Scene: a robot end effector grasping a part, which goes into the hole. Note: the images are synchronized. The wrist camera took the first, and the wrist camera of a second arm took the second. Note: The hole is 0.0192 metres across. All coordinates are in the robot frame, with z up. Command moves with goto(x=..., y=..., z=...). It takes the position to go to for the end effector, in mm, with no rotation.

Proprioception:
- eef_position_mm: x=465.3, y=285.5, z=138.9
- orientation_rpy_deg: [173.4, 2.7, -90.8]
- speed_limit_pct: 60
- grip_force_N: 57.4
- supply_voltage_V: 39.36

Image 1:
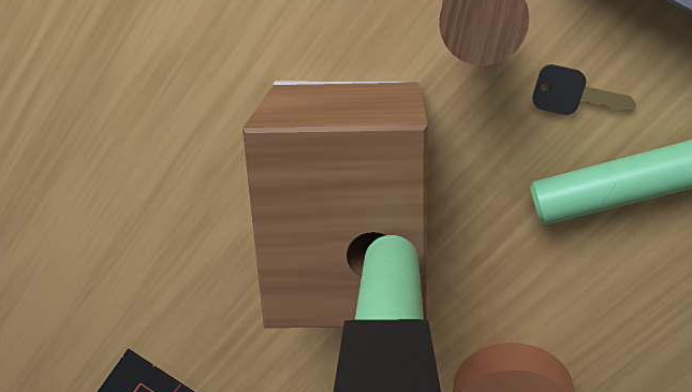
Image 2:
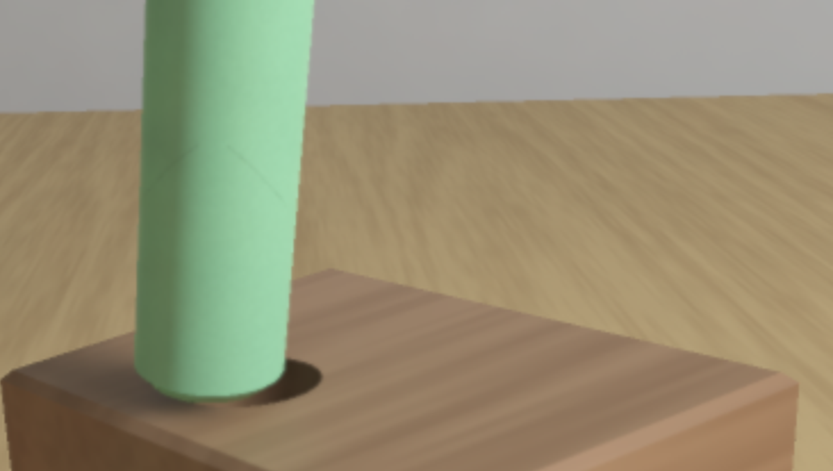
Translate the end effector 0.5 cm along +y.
goto(x=465.3, y=290.5, z=138.9)
